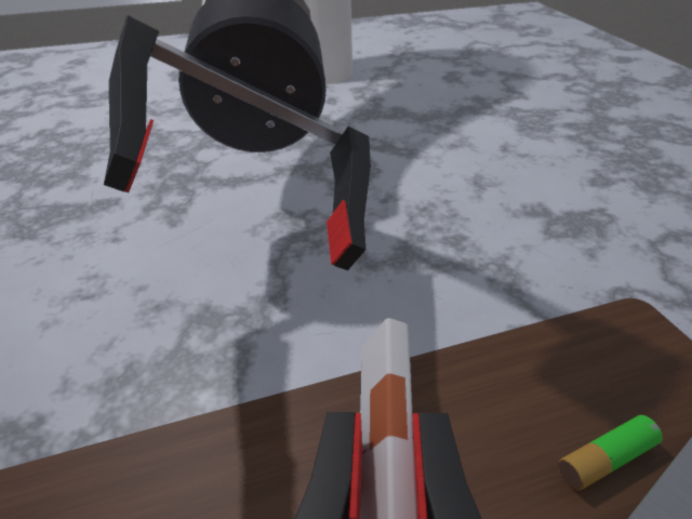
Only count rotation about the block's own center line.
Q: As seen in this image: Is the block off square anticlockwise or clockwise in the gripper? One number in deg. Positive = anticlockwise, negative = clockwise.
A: -28
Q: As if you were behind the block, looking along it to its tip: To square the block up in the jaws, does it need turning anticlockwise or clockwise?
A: anticlockwise
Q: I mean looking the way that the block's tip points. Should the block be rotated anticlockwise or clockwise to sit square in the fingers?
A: anticlockwise
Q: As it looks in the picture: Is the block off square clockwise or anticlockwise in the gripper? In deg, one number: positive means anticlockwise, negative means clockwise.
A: -28
